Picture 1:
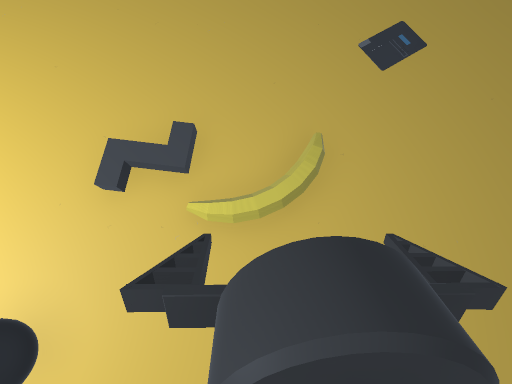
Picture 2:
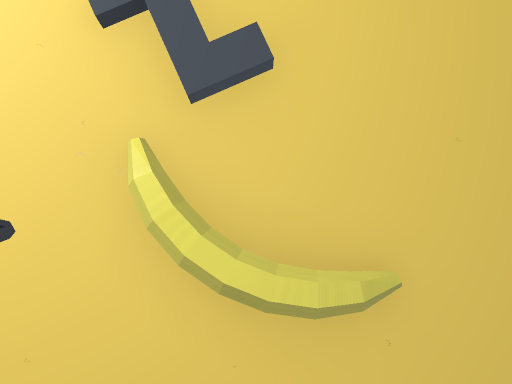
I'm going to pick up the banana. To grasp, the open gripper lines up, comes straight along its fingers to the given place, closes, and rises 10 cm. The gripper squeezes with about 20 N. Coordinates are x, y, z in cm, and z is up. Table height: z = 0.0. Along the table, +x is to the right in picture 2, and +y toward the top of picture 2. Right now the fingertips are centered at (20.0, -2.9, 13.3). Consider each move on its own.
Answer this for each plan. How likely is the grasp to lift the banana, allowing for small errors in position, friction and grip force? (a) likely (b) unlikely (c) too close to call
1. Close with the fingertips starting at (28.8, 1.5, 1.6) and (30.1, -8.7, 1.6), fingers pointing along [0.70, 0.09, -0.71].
c
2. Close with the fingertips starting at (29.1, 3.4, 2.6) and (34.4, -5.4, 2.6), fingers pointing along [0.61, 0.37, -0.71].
b
